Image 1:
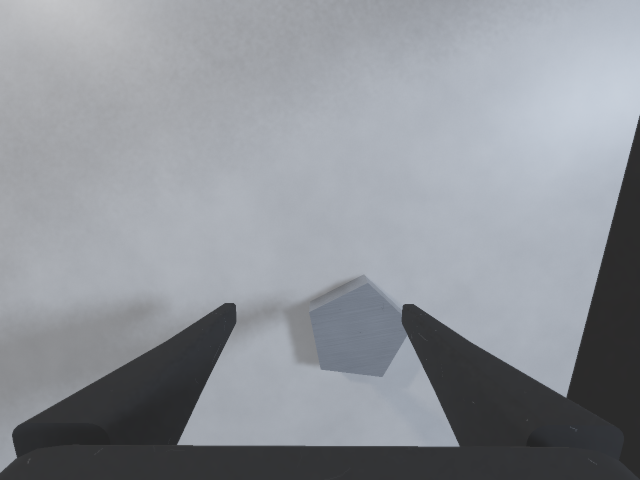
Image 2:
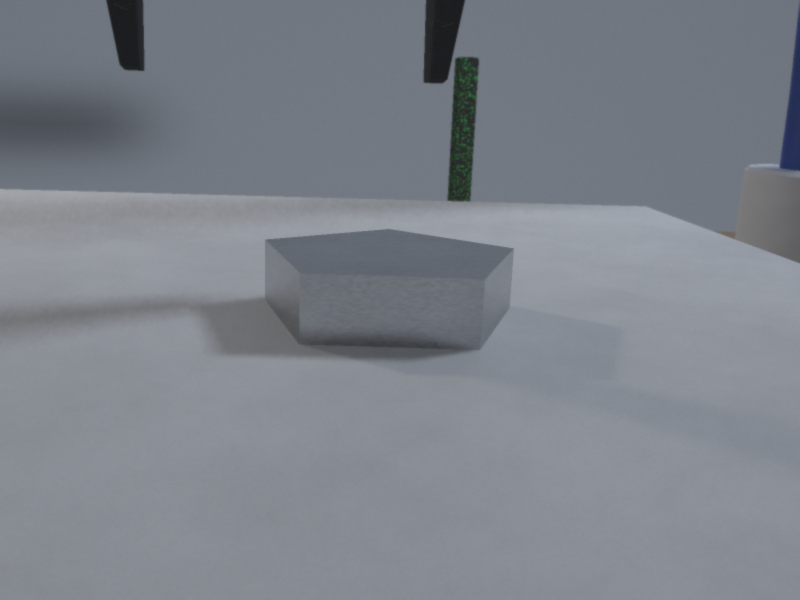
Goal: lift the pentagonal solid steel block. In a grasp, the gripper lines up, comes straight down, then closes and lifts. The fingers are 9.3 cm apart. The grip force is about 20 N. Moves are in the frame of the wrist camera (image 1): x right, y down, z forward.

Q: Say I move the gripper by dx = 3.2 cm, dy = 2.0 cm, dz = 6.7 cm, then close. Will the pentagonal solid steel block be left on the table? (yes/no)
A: no

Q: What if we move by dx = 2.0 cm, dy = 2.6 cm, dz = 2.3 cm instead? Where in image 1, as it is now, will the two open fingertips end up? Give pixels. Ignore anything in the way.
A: (278, 344) and (423, 345)

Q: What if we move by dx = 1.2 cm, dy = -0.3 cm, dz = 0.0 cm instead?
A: (258, 308) and (423, 308)

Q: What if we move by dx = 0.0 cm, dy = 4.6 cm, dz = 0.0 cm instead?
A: (236, 394) and (401, 395)

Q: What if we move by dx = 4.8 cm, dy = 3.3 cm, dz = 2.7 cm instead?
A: (321, 352) and (463, 353)
